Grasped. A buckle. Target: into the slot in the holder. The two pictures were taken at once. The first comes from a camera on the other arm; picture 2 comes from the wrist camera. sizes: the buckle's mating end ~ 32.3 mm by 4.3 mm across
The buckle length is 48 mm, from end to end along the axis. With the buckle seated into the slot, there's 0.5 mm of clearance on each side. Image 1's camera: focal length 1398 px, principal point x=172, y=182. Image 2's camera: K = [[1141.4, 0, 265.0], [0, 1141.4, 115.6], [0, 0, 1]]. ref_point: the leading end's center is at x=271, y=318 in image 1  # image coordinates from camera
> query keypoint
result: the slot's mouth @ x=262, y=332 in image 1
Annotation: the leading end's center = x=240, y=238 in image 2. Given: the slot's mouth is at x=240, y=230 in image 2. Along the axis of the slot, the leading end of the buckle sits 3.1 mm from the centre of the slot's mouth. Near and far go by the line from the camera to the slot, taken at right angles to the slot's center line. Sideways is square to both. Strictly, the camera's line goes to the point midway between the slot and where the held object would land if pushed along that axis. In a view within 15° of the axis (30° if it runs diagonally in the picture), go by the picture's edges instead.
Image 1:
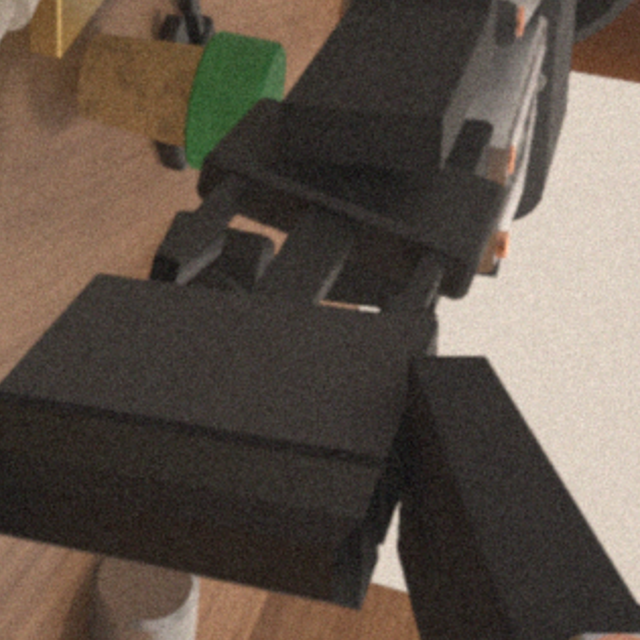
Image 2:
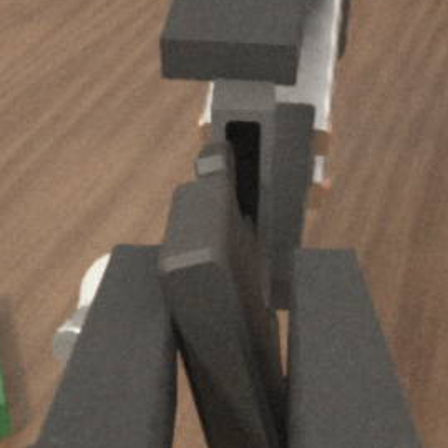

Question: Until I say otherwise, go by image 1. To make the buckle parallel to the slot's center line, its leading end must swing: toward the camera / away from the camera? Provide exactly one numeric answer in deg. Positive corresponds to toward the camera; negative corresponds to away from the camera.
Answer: 0

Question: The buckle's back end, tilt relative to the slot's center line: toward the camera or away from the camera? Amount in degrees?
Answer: 0°

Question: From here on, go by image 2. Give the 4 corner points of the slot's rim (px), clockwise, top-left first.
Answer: x=224, y=120, x=261, y=121, x=255, y=334, x=220, y=333

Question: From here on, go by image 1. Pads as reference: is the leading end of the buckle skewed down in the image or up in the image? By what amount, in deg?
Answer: Up, 1°

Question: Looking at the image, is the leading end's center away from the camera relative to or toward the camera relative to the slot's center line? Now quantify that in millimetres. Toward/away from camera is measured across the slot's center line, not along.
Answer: Toward, 0.1 mm

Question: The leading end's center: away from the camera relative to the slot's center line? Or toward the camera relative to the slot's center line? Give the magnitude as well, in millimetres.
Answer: Toward, 0.1 mm

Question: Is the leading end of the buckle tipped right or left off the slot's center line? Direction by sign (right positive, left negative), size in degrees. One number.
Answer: -1

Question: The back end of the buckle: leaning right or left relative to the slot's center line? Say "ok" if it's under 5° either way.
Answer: ok

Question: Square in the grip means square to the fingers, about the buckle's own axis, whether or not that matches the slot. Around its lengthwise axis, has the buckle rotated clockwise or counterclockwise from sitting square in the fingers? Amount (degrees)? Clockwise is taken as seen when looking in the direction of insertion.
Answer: Counterclockwise, 16°

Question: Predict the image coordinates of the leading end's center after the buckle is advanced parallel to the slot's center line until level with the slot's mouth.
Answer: x=263, y=331

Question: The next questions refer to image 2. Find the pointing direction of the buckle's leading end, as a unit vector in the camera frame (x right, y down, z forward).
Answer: [0.00, -0.28, 0.96]

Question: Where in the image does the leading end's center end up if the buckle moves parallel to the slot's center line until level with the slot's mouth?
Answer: x=241, y=229

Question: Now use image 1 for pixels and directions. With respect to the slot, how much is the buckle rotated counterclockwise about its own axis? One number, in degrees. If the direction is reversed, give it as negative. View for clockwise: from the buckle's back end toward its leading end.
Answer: 16

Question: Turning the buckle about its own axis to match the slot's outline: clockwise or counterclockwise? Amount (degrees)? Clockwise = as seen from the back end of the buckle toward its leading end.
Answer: Clockwise, 16°

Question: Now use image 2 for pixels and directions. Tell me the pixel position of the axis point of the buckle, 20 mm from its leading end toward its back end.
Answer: x=238, y=298
